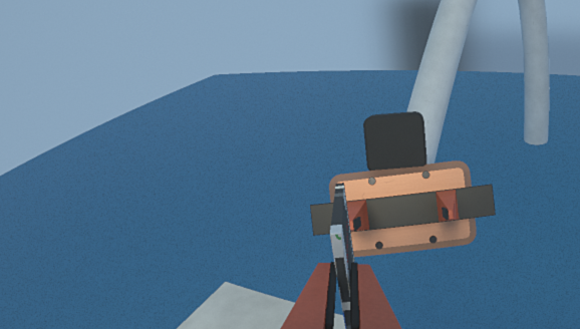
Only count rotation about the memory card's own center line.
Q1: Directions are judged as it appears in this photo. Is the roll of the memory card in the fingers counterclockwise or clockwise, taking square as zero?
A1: counterclockwise

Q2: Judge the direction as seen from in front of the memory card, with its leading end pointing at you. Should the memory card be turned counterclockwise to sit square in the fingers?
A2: yes

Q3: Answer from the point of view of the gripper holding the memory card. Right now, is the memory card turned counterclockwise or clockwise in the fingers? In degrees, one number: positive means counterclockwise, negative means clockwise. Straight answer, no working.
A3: 9
